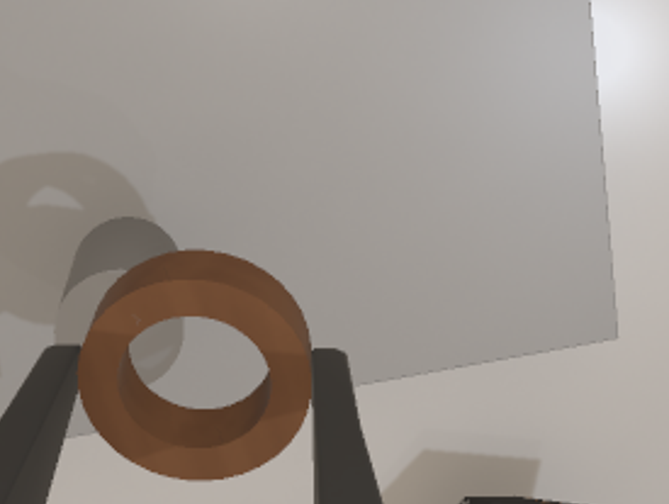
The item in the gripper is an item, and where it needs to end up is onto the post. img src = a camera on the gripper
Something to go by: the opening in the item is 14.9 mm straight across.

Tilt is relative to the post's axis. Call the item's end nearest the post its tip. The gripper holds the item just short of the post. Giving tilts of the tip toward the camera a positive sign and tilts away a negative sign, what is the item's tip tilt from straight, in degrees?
+10°
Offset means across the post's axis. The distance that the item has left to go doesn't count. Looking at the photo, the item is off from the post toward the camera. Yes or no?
Yes
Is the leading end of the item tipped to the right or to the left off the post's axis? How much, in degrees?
7° right
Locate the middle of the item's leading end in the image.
(200, 347)
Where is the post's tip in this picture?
(119, 331)
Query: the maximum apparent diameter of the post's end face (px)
130
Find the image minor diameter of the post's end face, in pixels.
121
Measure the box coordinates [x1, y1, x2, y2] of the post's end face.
[54, 269, 183, 391]
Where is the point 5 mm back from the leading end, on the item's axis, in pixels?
(195, 376)
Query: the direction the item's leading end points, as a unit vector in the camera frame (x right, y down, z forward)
[0.05, -0.32, 0.95]
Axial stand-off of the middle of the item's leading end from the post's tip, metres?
0.0096 m
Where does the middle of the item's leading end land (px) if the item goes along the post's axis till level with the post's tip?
(197, 312)
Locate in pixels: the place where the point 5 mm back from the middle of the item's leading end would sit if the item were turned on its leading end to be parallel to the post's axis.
(202, 369)
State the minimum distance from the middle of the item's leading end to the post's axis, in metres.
0.0090
